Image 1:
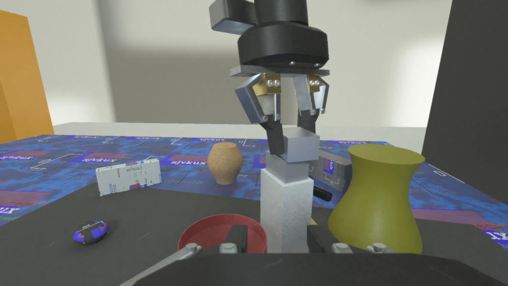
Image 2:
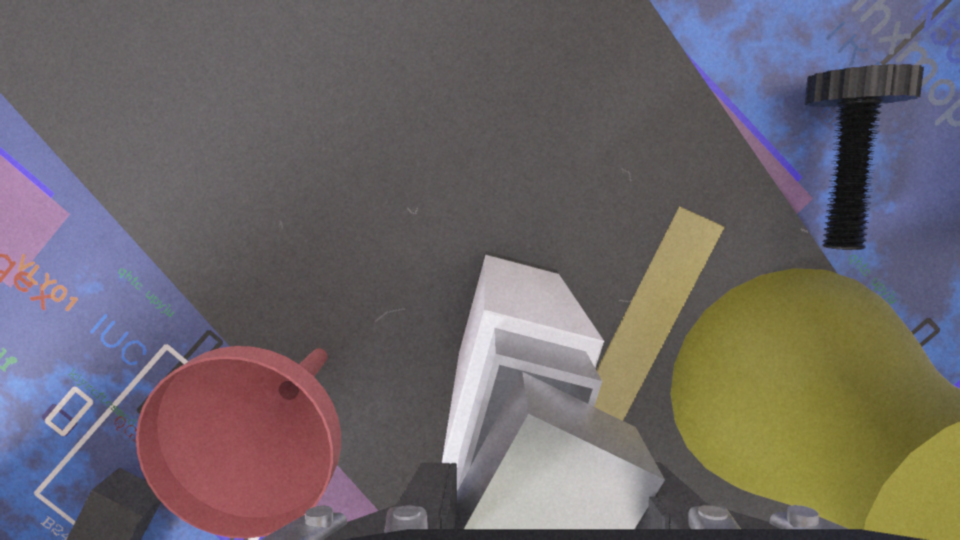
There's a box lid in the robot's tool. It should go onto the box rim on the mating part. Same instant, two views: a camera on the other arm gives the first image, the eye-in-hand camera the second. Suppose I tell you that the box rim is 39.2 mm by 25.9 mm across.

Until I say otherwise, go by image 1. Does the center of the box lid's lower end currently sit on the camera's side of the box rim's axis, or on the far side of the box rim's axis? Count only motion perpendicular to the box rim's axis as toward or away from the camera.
camera's side

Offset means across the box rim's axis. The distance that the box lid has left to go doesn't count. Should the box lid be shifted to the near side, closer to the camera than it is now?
No

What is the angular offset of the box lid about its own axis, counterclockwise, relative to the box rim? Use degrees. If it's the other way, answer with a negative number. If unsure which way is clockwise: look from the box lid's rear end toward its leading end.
-12

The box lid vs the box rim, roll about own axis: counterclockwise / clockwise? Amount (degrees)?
clockwise, 12 deg

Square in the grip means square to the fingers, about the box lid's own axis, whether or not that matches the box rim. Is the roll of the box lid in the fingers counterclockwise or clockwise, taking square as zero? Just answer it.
clockwise

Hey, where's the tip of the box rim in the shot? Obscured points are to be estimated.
(286, 154)

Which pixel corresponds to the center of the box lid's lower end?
(293, 154)

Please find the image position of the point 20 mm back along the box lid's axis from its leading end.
(294, 134)

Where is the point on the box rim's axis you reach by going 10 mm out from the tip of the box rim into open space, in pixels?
(286, 144)

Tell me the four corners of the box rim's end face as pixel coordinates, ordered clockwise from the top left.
(266, 150), (287, 147), (309, 158), (286, 162)

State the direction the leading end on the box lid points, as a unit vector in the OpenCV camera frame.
[0.01, 0.96, 0.27]

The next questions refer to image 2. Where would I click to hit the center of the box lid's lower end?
(536, 474)

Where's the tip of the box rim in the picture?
(526, 442)

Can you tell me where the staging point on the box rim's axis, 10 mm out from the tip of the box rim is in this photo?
(529, 464)

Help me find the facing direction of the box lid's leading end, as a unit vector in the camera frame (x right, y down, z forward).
[0.03, -0.18, 0.98]

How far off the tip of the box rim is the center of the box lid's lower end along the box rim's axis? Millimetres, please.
2 mm

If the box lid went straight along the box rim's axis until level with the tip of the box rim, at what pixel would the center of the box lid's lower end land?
(535, 470)

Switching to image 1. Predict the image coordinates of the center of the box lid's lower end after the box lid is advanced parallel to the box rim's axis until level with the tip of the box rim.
(293, 155)

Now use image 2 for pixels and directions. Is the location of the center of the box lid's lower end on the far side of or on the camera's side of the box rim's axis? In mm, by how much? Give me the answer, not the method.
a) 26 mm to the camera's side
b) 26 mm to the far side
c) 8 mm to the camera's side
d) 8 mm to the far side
d
